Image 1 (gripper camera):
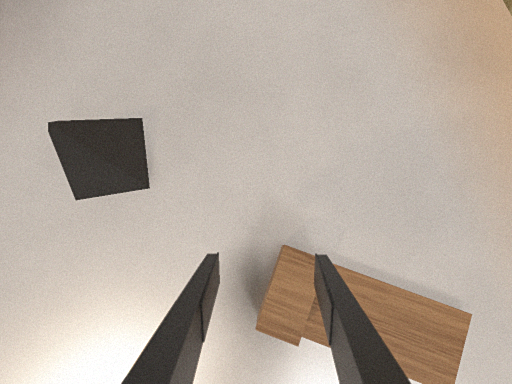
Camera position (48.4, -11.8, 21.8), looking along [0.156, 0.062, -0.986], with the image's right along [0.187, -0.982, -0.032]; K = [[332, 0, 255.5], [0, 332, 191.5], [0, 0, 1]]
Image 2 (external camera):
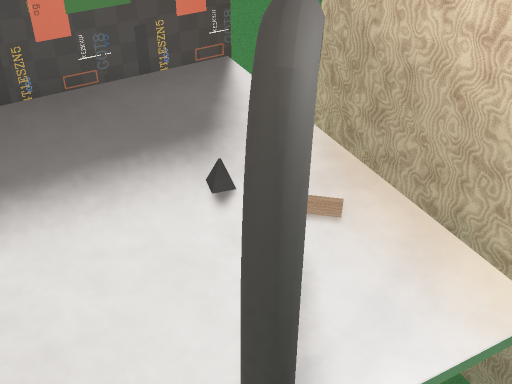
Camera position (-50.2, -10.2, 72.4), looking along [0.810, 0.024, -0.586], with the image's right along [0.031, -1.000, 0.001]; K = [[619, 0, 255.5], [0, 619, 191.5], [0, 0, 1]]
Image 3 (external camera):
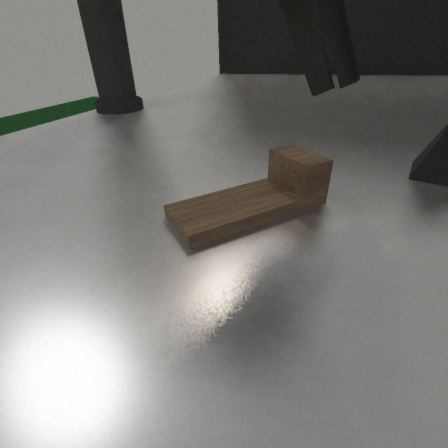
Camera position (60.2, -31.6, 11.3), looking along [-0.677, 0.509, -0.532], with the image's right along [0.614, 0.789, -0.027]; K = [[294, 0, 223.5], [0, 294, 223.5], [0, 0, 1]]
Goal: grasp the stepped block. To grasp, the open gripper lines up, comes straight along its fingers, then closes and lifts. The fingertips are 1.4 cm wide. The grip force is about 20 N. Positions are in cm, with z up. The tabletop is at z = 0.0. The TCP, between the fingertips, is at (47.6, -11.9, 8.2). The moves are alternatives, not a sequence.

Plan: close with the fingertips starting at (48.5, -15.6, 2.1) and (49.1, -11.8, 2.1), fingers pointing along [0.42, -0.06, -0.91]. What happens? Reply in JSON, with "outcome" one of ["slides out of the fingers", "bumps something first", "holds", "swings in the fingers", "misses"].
{"outcome": "holds"}

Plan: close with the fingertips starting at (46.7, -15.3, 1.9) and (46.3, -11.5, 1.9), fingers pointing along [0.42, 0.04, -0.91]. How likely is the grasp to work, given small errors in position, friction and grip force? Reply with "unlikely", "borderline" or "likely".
likely

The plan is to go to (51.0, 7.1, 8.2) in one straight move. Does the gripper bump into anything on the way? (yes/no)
no
